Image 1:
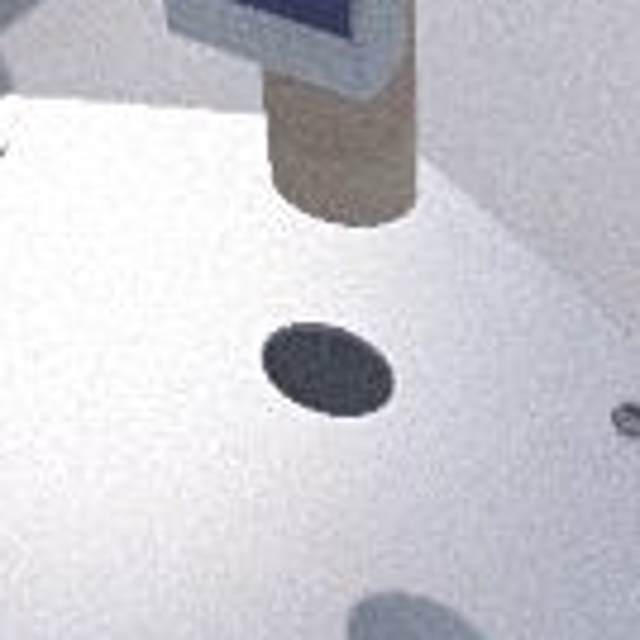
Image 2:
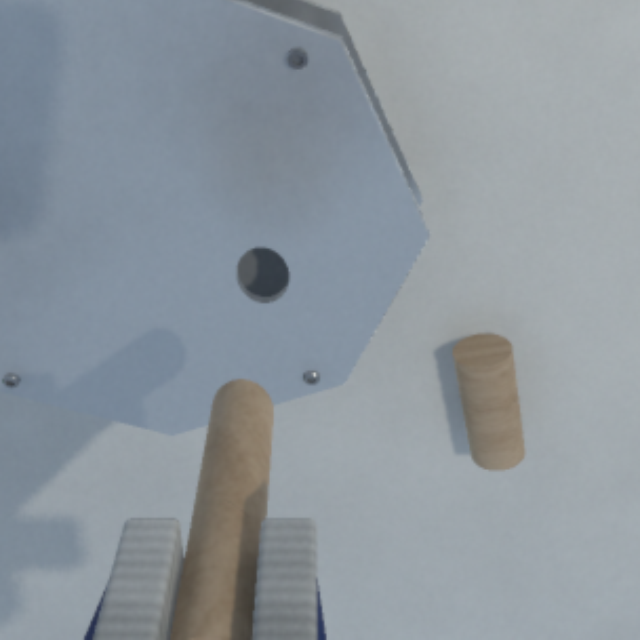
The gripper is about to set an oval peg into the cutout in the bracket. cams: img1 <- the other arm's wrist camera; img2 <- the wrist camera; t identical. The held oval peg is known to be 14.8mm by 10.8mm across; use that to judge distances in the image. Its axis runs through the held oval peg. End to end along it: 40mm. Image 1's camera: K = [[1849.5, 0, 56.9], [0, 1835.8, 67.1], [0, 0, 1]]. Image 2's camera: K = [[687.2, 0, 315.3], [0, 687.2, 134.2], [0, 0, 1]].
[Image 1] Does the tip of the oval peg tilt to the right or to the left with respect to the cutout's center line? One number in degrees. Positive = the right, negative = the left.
3.7

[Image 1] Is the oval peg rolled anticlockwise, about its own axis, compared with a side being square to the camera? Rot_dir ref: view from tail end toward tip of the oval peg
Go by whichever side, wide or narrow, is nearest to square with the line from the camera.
no

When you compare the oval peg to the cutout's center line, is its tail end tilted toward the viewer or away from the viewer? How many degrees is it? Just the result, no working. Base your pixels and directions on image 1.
2.6° away

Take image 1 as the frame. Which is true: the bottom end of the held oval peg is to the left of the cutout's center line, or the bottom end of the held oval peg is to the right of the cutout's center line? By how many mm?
1 mm right

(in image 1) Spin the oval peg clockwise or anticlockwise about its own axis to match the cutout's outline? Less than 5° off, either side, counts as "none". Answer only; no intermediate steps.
none

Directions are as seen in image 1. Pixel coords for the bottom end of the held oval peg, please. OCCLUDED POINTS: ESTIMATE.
[342, 181]

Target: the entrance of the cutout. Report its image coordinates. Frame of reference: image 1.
[326, 368]

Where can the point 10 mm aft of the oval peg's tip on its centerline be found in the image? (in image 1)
[338, 108]

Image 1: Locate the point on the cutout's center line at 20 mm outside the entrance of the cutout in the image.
[331, 259]

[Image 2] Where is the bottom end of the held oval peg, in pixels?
[242, 411]

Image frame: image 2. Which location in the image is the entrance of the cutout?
[262, 275]

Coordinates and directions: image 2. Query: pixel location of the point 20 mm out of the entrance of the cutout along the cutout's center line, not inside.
[254, 345]

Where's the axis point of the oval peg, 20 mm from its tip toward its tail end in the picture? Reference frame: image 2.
[229, 518]

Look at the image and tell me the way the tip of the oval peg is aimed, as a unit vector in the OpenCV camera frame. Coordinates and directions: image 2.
[0.00, -0.41, 0.91]

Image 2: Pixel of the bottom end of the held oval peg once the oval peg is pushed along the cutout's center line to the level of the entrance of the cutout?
[259, 279]

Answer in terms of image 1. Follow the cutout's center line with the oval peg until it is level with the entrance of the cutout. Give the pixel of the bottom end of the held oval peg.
[332, 378]

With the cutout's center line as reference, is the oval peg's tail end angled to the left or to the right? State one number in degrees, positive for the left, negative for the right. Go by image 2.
-0.1
